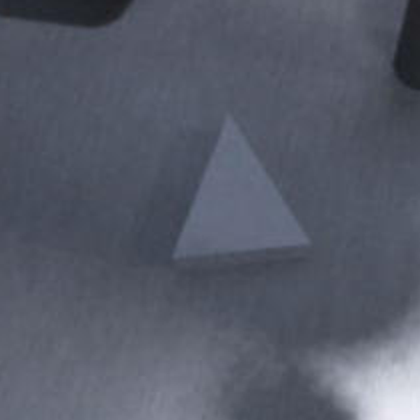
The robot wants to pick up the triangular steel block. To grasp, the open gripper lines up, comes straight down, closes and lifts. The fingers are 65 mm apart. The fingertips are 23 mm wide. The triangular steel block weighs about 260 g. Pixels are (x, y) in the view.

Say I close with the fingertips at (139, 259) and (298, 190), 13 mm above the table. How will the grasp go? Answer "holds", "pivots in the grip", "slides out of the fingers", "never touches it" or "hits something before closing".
holds
